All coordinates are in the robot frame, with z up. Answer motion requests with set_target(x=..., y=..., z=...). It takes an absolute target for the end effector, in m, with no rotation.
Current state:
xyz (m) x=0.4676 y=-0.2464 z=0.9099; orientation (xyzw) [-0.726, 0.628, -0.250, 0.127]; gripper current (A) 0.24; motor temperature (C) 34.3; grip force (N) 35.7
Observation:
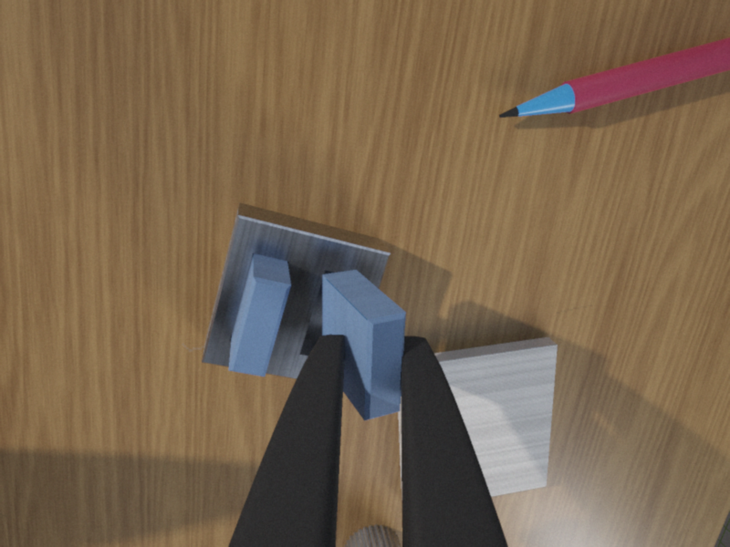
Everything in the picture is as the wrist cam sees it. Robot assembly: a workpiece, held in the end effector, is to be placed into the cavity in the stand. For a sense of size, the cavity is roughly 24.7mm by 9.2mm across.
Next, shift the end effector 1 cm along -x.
set_target(x=0.4576, y=-0.2464, z=0.9099)

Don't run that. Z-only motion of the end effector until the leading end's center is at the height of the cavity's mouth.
set_target(x=0.4676, y=-0.2464, z=0.9005)
